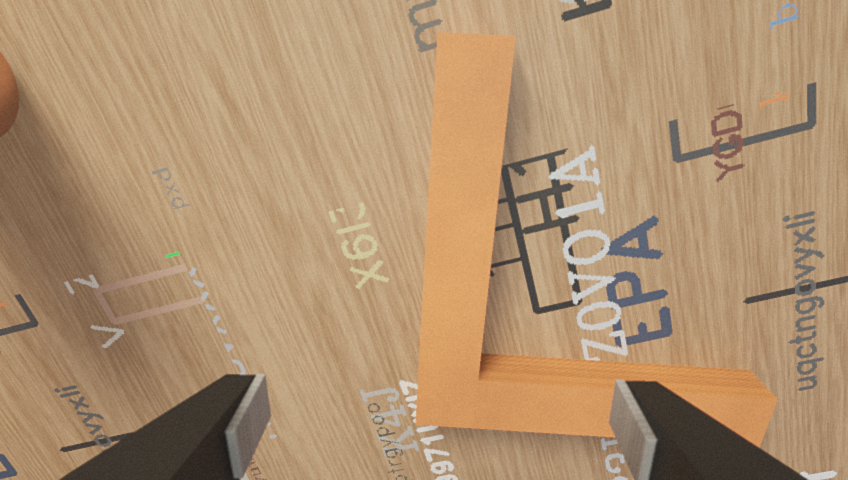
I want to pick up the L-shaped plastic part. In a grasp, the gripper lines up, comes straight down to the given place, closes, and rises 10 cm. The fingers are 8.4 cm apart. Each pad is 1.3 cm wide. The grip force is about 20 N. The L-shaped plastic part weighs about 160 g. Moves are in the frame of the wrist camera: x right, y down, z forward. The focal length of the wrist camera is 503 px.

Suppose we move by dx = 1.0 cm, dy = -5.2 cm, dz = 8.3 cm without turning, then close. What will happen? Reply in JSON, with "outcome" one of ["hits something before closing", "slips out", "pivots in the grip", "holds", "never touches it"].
{"outcome": "holds"}
